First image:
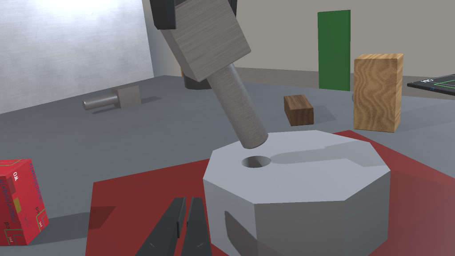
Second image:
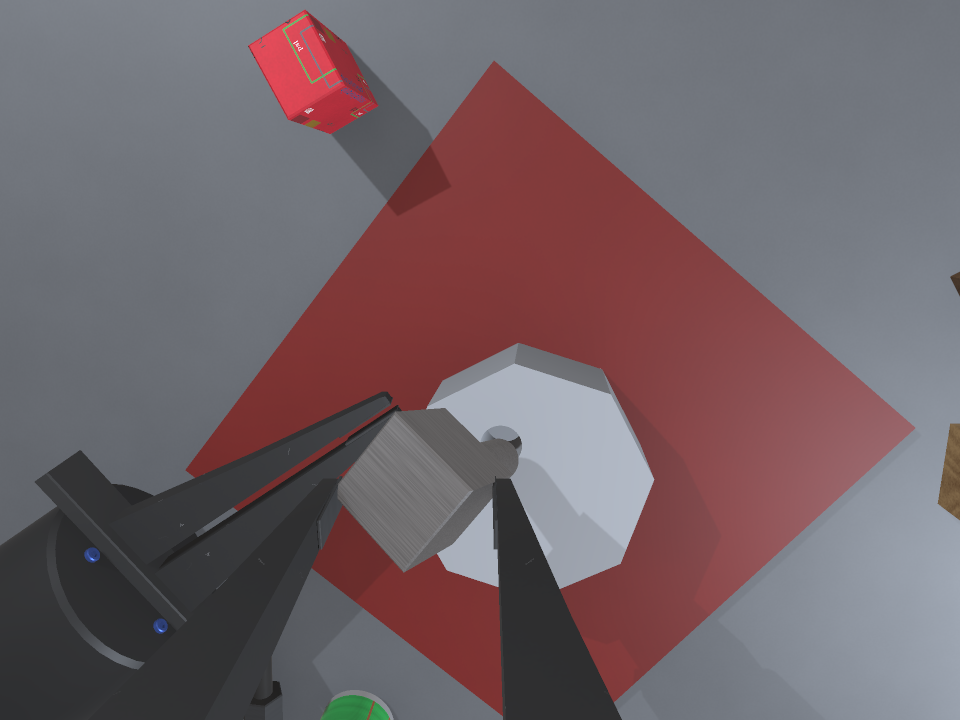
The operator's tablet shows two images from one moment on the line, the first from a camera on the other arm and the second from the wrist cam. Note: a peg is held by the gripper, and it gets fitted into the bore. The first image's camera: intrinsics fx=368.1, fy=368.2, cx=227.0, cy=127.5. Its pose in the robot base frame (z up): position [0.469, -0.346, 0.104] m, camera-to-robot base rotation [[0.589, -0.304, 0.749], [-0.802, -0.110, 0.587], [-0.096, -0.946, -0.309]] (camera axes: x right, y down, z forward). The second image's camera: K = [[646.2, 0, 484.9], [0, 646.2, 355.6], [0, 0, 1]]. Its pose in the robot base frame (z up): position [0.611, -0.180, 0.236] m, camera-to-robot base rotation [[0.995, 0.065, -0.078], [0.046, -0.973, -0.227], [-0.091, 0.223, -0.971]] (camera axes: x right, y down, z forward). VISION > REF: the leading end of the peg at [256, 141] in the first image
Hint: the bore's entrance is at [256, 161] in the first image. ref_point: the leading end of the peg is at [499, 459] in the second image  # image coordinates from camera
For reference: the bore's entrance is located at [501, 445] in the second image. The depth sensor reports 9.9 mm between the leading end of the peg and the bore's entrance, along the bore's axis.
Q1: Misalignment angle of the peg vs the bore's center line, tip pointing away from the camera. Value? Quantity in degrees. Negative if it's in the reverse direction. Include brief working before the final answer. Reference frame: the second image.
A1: Tip at [499, 459]
50 mm back along its center line: [433, 480]
If it were straight, that would be at [485, 537]
The difference has a component of 38.7 px toward the camera
At about 3.78 px/mm, that's 38.7 / 3.78 = 10.2 mm
Its back end leans asin(10.2 / 50) = 12° that way, so its tip points away from the camera
Final answer: 12
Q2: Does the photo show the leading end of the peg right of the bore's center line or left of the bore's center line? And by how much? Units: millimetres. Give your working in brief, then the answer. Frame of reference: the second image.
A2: Tip at [499, 459], bore at [501, 445]
Gap along the axis ≈ 9.9 mm
Pushed straight in, it lands at [501, 447]
Its miss has a component of 1.3 px right
Scale that way ≈ 3.02 px/mm
Offset = 1.3 / 3.02 = 0.4 mm
Final answer: right, 0.4 mm
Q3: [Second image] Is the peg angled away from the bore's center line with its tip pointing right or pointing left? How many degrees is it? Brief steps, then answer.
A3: Tip at [499, 459]
50 mm back along its center line: [433, 480]
If it were straight, that would be at [485, 537]
The difference has a component of 62.1 px left
At about 4.12 px/mm, that's 62.1 / 4.12 = 15.1 mm
Its back end leans asin(15.1 / 50) = 18° that way, so its tip points right
Final answer: right, 18°
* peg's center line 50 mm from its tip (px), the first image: [205, 43]
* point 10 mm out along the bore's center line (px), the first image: [254, 141]
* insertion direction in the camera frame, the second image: [0.09, -0.22, 0.97]
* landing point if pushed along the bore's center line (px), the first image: [257, 161]
